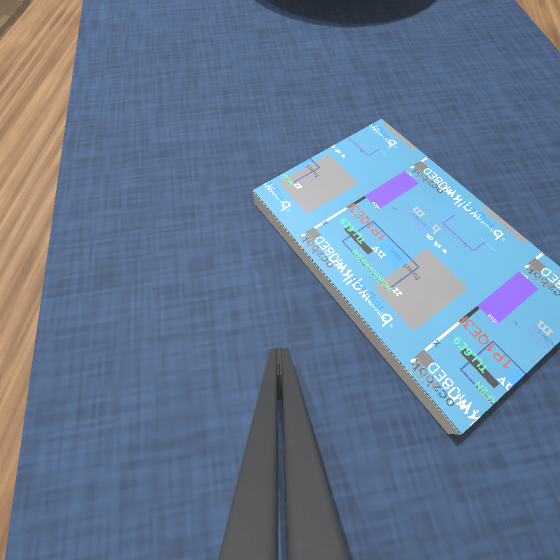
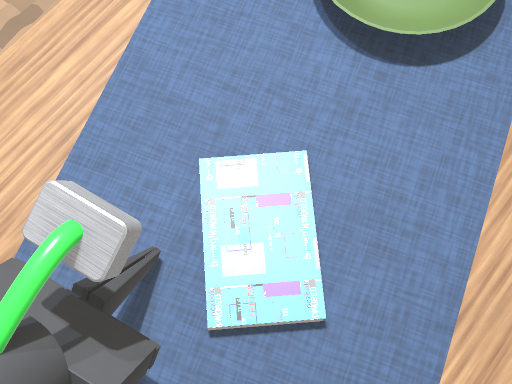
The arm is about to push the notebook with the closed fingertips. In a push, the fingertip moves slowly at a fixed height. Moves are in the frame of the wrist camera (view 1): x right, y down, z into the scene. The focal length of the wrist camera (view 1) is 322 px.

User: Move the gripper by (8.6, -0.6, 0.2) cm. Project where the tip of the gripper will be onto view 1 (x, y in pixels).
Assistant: (478, 344)

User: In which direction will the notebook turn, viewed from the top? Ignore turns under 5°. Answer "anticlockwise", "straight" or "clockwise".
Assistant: anticlockwise

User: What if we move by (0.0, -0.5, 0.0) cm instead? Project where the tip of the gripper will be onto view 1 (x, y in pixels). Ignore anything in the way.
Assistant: (279, 346)
